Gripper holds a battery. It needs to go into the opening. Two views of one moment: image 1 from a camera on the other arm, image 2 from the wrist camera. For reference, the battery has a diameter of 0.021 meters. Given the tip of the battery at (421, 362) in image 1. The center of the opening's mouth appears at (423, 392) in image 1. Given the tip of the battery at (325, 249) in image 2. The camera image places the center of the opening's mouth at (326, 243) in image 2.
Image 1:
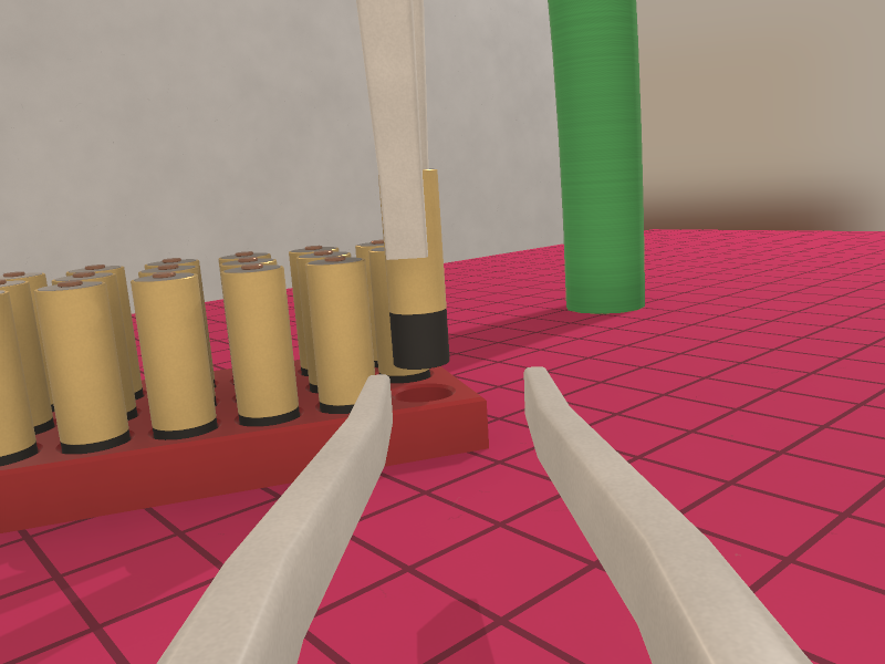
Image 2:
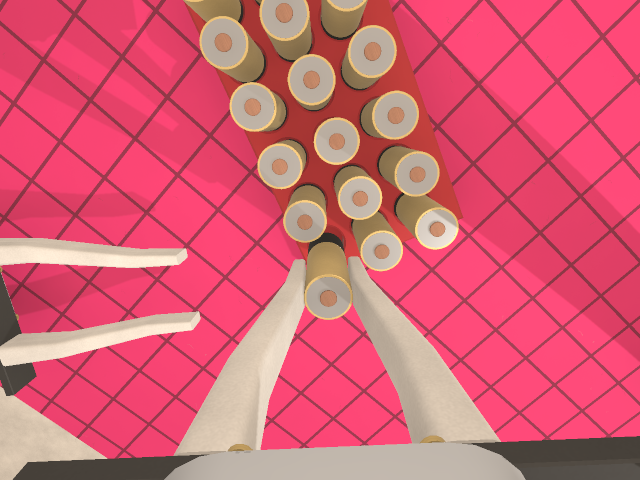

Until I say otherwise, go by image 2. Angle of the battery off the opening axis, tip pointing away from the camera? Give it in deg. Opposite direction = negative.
0
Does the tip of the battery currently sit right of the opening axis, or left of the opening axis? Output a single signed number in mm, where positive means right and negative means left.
-1
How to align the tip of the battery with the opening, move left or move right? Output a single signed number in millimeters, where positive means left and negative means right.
-1
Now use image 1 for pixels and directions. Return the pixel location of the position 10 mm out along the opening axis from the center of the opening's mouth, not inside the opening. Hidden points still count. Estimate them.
(421, 366)
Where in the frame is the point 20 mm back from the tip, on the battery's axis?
(417, 310)
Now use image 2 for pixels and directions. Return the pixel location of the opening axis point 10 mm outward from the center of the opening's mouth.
(326, 248)
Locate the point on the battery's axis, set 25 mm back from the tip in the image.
(326, 263)
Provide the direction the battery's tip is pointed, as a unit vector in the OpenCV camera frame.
[0.00, -0.27, 0.96]
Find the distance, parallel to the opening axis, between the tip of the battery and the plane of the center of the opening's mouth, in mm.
12 mm
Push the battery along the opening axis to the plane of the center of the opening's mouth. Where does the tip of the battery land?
(325, 243)
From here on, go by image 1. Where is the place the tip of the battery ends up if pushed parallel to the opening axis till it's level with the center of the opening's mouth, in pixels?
(423, 392)
